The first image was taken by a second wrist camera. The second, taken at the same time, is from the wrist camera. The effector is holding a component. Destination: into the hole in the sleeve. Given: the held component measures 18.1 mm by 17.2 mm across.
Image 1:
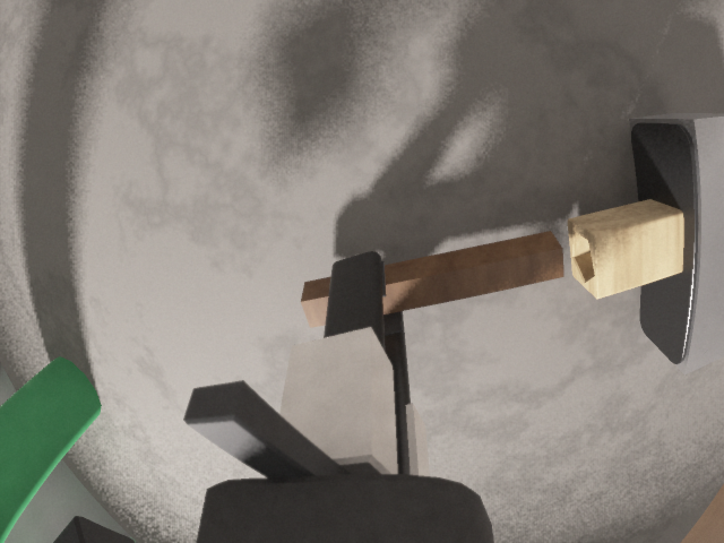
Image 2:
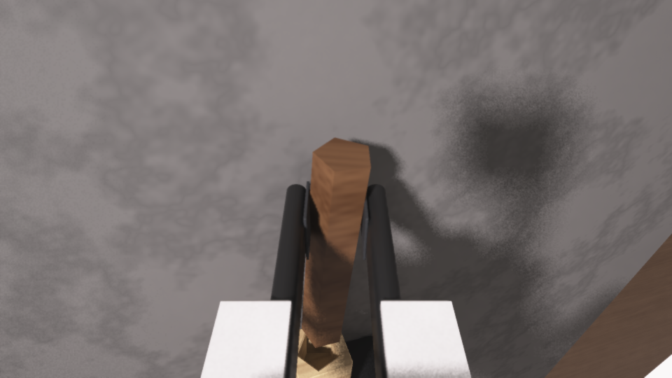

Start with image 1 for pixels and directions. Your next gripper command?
Roll the component 19.0° anticlockwise, as seen from its back end. Shift the component 3.3 mm toward the bottom of the picture and 1.5 mm toward the viewer. Then push it straight in.
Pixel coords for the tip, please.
(555, 255)
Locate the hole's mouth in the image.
(582, 257)
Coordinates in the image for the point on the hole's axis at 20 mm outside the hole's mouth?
(535, 269)
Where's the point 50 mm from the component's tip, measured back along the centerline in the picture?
(428, 282)
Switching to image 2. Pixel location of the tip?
(322, 329)
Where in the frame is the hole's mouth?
(318, 348)
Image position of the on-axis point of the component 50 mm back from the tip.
(331, 256)
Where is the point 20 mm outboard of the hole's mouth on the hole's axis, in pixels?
(319, 324)
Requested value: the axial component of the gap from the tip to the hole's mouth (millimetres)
10.2 mm
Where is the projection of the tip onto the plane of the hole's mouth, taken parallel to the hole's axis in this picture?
(322, 341)
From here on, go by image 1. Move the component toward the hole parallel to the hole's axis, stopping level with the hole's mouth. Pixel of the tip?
(578, 249)
